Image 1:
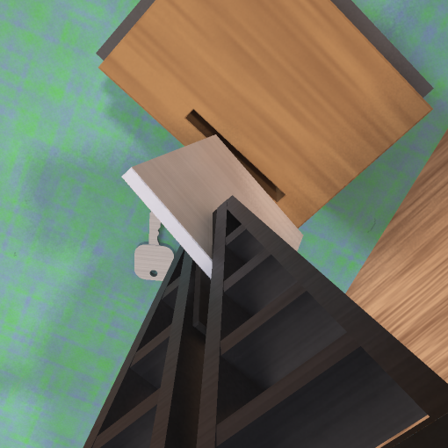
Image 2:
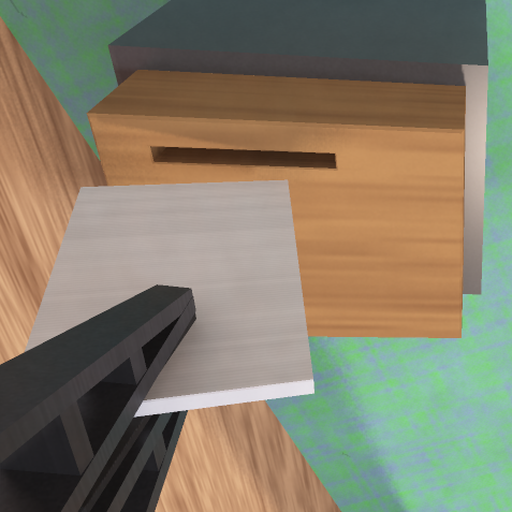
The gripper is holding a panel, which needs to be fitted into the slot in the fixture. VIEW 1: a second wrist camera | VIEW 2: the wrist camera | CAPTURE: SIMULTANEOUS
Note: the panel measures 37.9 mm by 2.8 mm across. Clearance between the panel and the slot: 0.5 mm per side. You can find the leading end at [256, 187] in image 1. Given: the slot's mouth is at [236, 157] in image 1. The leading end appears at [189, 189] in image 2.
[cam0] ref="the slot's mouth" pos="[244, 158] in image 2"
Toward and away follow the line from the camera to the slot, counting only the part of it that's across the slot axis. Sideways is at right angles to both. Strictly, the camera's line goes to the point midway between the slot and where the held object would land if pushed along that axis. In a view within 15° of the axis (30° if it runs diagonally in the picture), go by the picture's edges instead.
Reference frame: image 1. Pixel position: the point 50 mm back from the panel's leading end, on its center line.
[214, 230]
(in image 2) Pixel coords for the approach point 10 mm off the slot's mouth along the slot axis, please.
[232, 178]
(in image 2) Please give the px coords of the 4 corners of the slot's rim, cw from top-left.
[149, 146], [334, 154], [336, 169], [153, 162]
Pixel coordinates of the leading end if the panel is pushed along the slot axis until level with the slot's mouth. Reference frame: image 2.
[209, 160]
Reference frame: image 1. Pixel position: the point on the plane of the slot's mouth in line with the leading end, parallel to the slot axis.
[256, 171]
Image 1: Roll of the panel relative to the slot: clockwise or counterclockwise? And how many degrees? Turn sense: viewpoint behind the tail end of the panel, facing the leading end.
clockwise, 3 degrees
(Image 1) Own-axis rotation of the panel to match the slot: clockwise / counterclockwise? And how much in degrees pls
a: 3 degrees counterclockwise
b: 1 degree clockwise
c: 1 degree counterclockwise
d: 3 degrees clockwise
a
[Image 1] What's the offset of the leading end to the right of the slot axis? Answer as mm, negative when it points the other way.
6
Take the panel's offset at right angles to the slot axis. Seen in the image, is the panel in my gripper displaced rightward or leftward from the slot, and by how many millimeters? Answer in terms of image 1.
Rightward, 6 mm
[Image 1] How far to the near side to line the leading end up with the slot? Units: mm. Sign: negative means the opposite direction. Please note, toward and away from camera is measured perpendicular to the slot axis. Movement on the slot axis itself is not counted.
4
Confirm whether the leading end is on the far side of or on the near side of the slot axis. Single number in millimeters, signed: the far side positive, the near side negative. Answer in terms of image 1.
4
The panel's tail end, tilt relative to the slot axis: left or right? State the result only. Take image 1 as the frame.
left
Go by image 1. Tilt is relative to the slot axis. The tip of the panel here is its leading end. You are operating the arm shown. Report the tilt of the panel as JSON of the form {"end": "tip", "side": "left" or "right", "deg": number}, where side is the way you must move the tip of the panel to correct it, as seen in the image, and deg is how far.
{"end": "tip", "side": "left", "deg": 10}
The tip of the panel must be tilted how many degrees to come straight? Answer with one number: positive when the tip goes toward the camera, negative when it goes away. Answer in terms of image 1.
+10°
